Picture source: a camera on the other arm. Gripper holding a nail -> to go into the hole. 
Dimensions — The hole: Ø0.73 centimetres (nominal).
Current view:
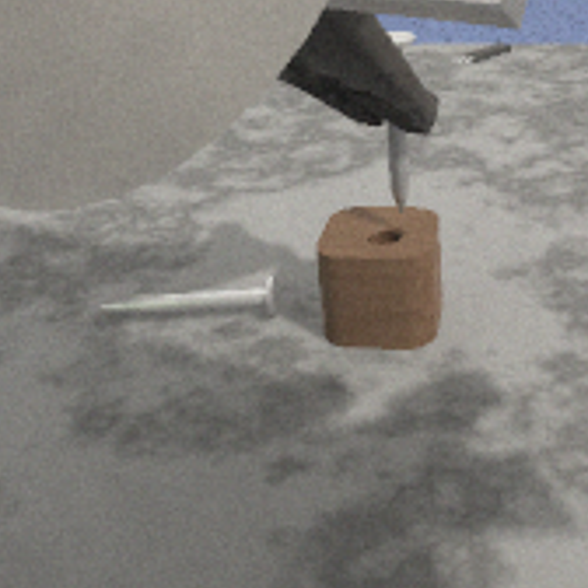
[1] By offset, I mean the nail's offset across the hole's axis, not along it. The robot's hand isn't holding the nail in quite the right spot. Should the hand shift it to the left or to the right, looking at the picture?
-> It should shift it to the left.
